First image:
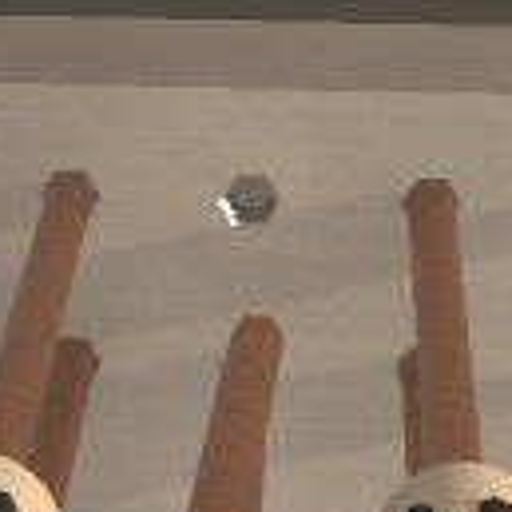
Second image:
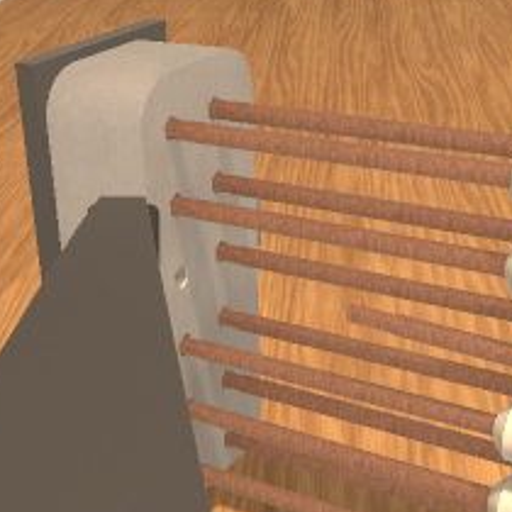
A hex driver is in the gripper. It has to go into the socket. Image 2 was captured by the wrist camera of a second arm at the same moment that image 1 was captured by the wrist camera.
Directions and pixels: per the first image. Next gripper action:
Tilt the hex driver's back end 3° right, pivoting on its tip. Shift the hex driver 1.7 mm left and 2.5 mm away from the camera. Then push it straight in.
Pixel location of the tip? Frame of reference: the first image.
(257, 336)
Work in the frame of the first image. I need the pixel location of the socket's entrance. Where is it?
(250, 201)
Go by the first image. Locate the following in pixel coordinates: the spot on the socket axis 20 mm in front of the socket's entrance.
(243, 269)
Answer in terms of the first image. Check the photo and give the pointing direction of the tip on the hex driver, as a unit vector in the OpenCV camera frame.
[0.07, -0.48, 0.88]
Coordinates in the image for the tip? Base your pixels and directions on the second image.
(349, 312)
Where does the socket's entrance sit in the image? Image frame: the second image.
(181, 277)
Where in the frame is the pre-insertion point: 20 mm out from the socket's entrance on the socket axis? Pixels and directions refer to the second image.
(256, 294)
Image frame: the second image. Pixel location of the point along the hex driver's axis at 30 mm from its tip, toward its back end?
(490, 349)
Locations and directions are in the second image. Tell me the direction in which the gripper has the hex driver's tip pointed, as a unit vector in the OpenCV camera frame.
[-0.84, -0.24, 0.49]
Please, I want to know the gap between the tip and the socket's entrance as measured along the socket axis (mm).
43.8 mm
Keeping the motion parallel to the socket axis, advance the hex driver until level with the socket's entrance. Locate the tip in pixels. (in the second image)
(175, 273)
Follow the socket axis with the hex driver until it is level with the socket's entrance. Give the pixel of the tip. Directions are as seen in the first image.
(270, 177)
